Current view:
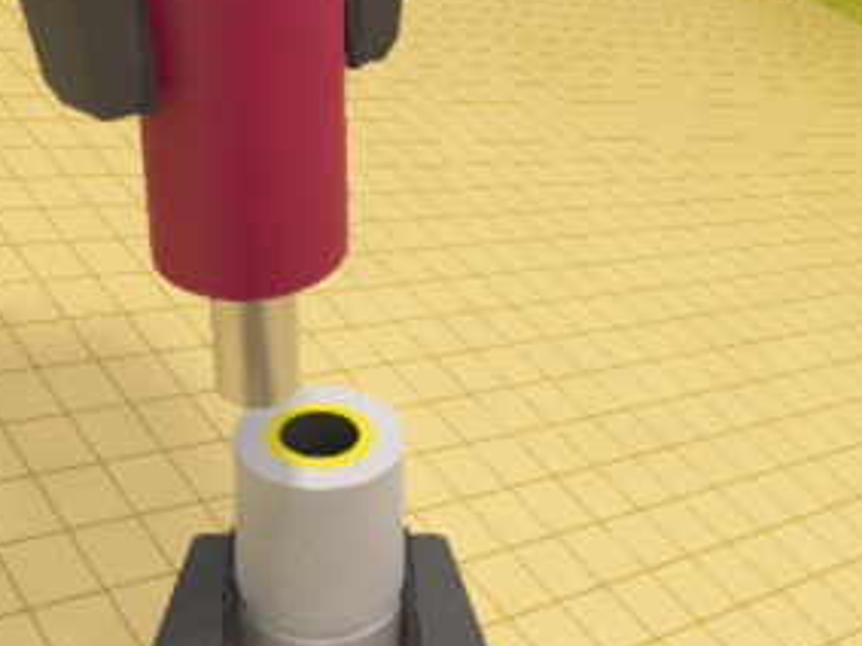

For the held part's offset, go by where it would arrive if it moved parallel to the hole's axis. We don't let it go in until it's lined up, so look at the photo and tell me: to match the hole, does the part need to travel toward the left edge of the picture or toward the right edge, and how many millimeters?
Toward the right edge, 4.1 mm
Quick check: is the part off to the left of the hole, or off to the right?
It's off to the left.
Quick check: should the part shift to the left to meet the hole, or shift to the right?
It should shift to the right.
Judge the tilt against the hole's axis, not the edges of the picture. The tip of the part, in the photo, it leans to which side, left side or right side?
right
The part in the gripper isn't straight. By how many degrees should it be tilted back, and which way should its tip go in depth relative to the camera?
5°, tip toward the camera
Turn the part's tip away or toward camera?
toward
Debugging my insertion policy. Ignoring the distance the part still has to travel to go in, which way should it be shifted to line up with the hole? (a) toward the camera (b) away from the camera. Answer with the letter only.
b
